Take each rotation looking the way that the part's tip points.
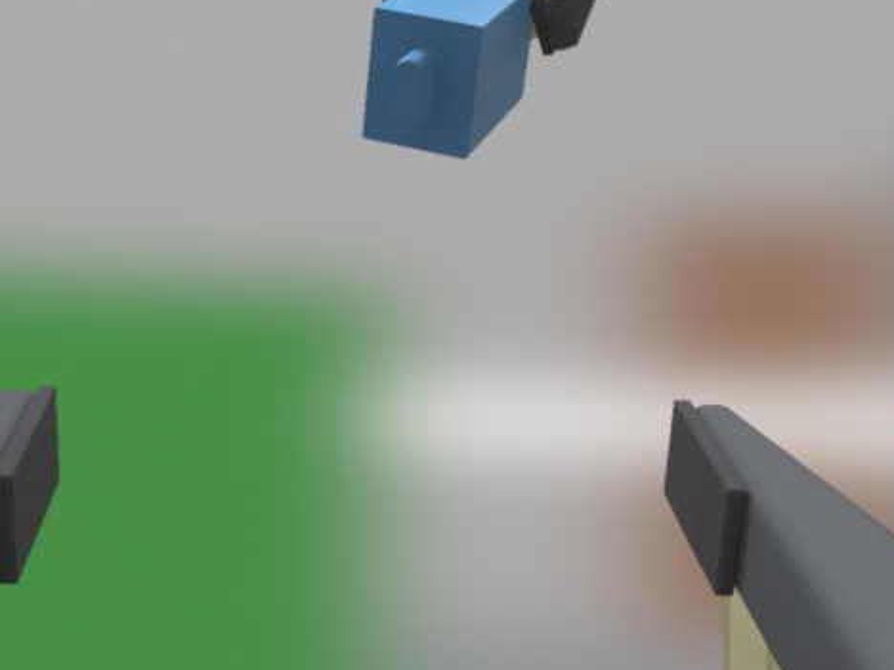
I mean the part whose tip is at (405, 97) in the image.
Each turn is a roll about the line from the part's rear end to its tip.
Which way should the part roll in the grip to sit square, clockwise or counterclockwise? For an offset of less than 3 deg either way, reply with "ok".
Clockwise

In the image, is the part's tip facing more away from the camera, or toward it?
Toward
